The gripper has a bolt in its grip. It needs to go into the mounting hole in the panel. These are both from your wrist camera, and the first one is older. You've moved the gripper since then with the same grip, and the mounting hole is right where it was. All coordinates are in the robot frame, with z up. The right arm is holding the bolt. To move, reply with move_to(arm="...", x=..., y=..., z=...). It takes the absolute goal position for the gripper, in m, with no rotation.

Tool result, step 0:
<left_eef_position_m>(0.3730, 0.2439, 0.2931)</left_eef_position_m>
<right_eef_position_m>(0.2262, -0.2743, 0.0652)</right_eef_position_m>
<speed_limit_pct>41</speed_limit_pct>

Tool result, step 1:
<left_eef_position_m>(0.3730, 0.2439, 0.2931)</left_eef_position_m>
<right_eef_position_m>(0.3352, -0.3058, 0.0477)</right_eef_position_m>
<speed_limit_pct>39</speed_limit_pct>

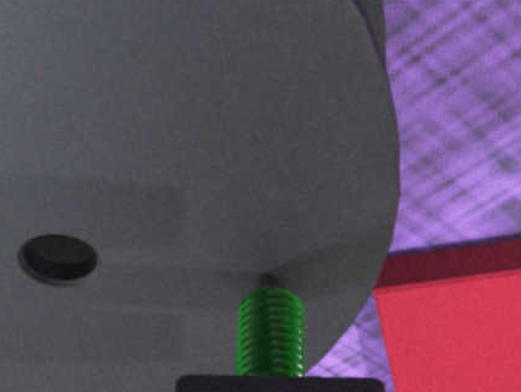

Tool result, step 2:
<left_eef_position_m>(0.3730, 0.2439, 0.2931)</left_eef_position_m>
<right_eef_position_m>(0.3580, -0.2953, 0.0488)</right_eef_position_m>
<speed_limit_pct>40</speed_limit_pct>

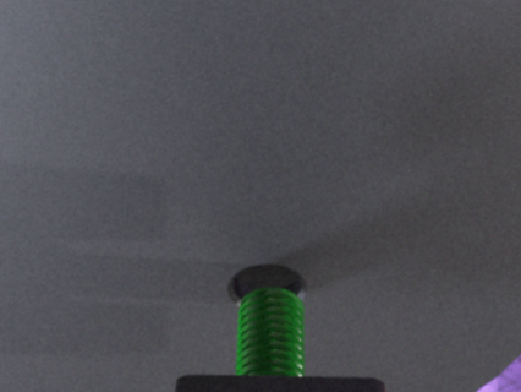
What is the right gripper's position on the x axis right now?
0.3580 m
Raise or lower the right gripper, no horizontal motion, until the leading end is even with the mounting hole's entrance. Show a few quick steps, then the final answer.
Now at (0.3580, -0.2953, 0.0488)
Move by (0.0000, 0.0000, -0.0034)
x: 0.3580 + 0.0000 = 0.3580
y: -0.2953 + 0.0000 = -0.2953
z: 0.0488 - 0.0034 = 0.0454
Answer: move_to(arm="right", x=0.3580, y=-0.2953, z=0.0454)
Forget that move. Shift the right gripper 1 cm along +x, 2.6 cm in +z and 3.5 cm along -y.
move_to(arm="right", x=0.3680, y=-0.3303, z=0.0748)
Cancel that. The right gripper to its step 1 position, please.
move_to(arm="right", x=0.3352, y=-0.3058, z=0.0477)
